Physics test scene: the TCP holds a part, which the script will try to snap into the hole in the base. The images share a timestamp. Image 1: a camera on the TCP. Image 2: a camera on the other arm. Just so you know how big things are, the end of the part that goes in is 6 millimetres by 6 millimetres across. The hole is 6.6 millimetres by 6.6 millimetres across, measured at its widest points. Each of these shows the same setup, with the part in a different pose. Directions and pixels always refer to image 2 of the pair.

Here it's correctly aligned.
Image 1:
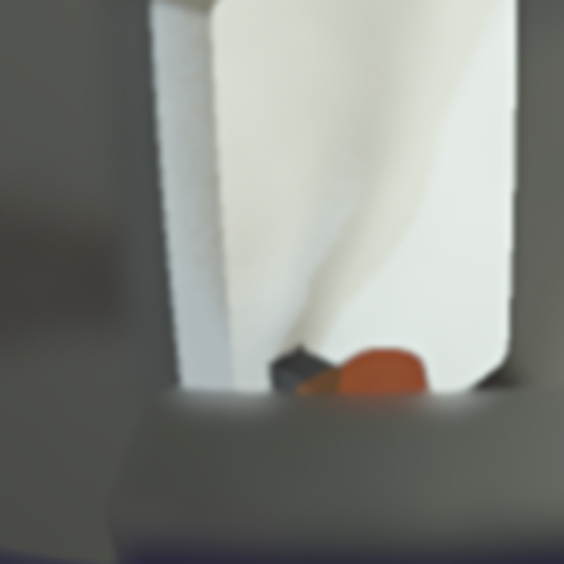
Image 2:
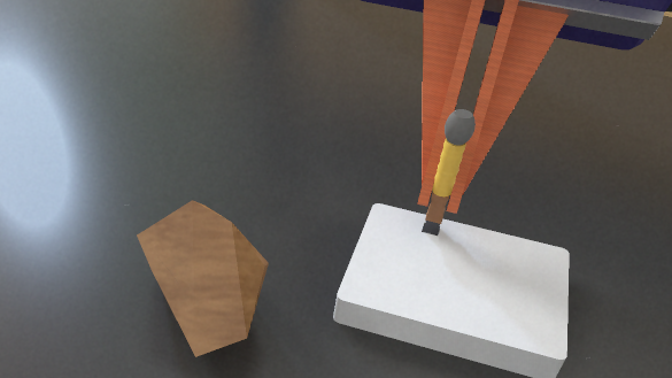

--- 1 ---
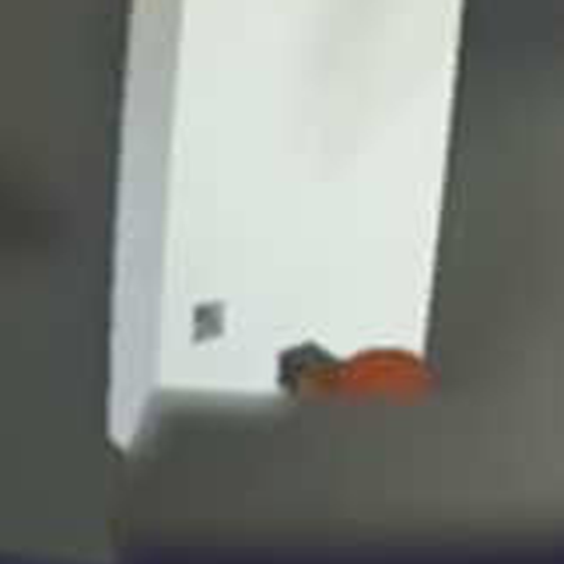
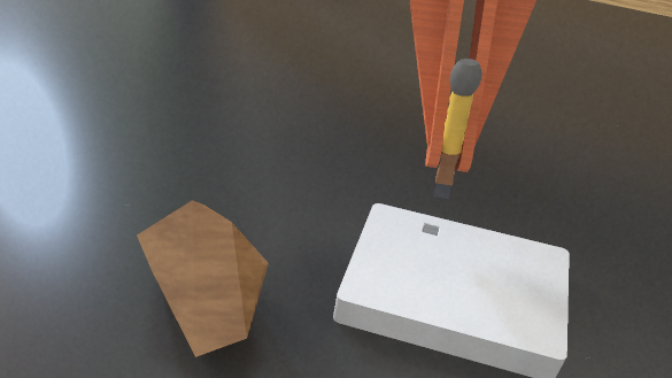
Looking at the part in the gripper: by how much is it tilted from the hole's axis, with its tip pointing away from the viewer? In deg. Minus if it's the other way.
-5
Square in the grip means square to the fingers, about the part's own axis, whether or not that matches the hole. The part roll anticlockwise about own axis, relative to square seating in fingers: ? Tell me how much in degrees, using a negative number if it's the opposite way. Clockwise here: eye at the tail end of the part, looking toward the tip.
-7
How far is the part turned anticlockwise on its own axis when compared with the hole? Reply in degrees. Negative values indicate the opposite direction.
+3
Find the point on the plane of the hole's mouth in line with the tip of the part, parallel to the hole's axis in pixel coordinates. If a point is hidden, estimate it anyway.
[431, 229]
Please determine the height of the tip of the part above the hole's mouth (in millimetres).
17.9 mm

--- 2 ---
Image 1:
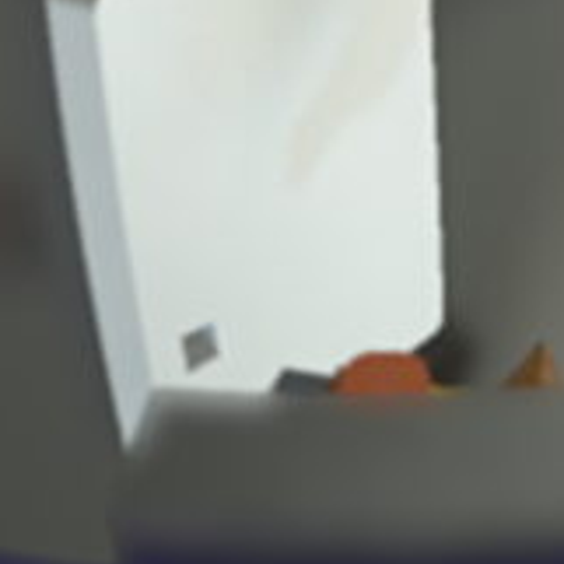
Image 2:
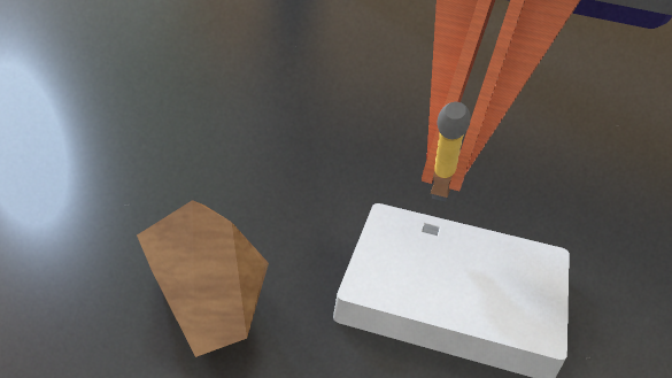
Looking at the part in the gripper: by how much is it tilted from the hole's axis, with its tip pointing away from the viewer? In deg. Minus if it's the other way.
+26
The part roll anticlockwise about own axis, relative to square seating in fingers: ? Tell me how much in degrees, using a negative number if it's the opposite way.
0
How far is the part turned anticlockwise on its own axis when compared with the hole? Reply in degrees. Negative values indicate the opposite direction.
-4
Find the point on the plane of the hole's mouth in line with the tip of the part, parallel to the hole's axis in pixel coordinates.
[431, 227]
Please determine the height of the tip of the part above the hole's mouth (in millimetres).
17.0 mm
